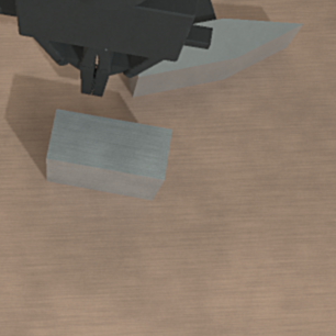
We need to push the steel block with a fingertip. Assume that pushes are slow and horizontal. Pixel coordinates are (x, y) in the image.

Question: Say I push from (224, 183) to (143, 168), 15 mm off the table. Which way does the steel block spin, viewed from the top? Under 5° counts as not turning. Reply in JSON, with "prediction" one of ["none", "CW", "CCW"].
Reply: {"prediction": "none"}
